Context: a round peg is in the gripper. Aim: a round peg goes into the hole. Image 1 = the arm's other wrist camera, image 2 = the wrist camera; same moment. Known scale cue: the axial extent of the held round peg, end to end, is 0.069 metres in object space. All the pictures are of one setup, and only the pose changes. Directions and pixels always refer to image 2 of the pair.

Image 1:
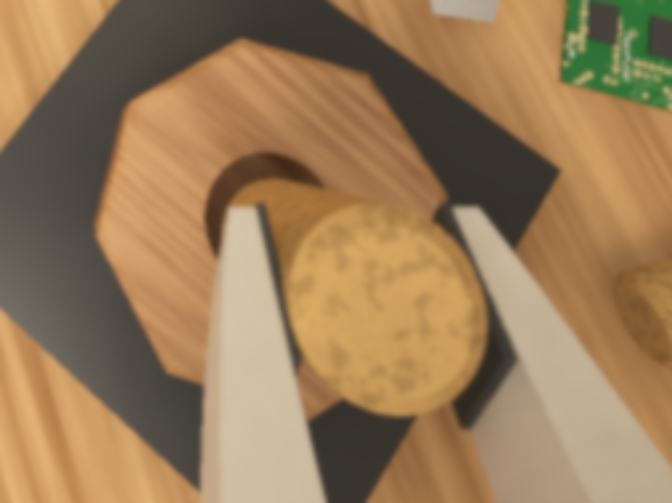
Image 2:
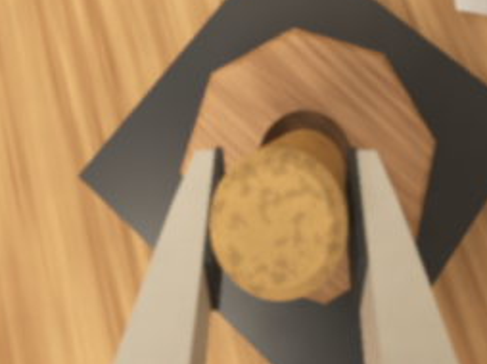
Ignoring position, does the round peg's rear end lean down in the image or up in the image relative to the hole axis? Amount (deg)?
0.1° down

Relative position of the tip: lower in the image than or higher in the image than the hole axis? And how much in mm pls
2 mm lower
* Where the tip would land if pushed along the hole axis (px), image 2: [305, 169]
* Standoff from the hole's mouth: 4 mm

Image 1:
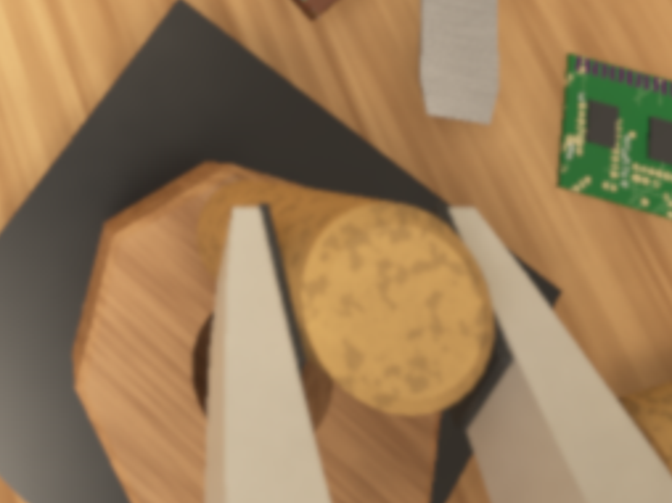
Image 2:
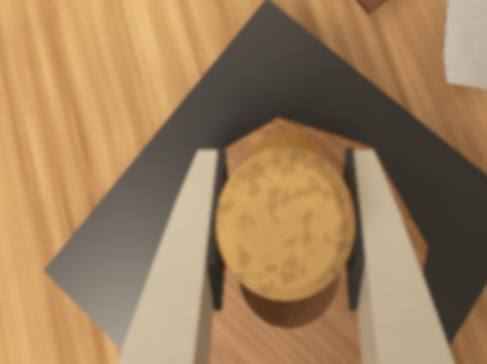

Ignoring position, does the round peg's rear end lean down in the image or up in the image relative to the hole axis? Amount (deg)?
0.0°

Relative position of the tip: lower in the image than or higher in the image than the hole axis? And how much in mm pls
21 mm higher

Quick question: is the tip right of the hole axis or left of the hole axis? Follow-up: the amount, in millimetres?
1 mm left
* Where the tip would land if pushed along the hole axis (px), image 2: [285, 171]
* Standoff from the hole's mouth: 0 mm
